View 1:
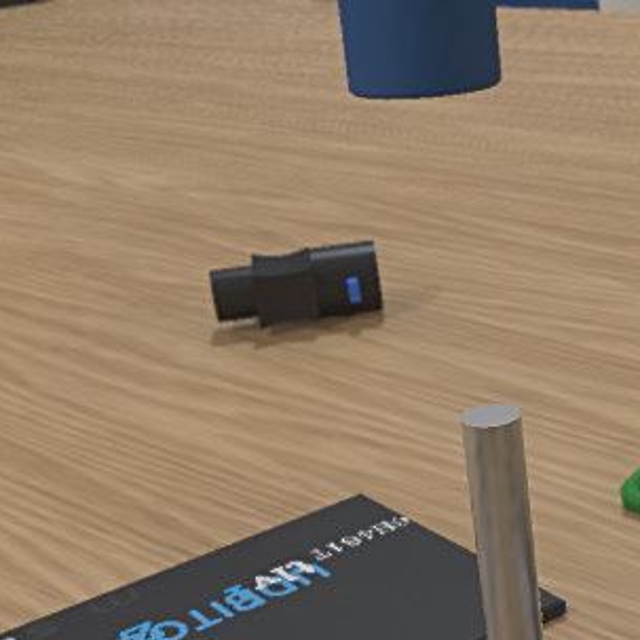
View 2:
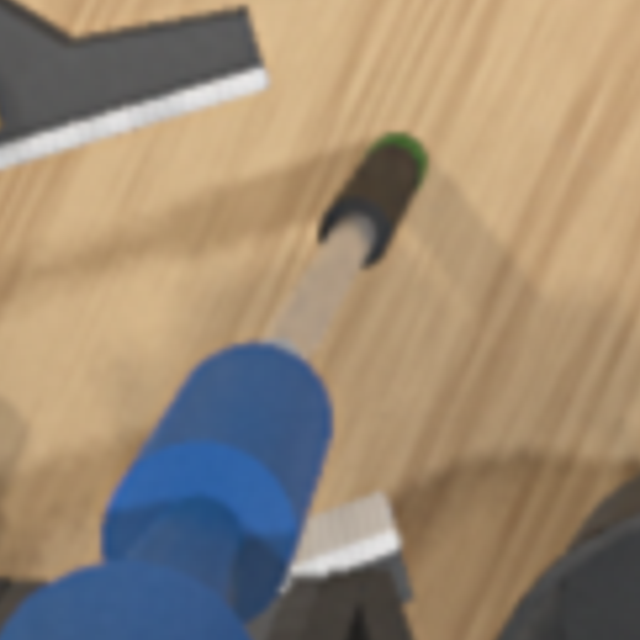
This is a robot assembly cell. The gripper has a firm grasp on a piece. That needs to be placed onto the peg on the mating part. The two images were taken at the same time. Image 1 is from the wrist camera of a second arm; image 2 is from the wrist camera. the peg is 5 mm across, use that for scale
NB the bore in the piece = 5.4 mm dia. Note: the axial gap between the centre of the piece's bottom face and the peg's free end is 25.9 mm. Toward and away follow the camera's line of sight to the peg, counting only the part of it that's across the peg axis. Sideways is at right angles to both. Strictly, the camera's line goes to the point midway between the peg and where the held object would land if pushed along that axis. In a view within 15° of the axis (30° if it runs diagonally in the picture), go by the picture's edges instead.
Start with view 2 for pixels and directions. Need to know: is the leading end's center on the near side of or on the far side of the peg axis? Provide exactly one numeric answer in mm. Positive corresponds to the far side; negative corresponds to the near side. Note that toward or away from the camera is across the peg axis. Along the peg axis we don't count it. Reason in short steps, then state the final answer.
View 2: leading end at (253, 421), peg at (275, 365)
View 1: leading end at (425, 88), peg at (490, 415)
Let g be the gap along the axis, d the offset away from view 2's camera, and s the offset to the right in view 2
s ≈ 0.8 mm
In view 2 it looks 4.1 mm out along the axis: 0.33 g + 0.94 d - 0.01 s = 4.1
In view 1 it looks 25.6 mm out along the axis: 0.93 g - 0.3 d + 0.22 s = 25.6
Solving: g = 25.8 mm, d = -4.7 mm
Answer: -4.7
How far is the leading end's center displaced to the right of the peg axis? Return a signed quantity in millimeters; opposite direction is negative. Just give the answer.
0.8
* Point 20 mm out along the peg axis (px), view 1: (463, 173)
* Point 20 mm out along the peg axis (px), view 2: (229, 443)
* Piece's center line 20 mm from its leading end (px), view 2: (202, 530)
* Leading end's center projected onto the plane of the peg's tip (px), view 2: (309, 324)
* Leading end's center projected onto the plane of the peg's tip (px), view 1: (463, 399)
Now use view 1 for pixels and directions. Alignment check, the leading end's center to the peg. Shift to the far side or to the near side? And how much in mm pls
Near side, 4.2 mm
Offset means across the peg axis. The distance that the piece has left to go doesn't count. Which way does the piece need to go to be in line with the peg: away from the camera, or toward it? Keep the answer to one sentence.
It needs to go toward the camera.
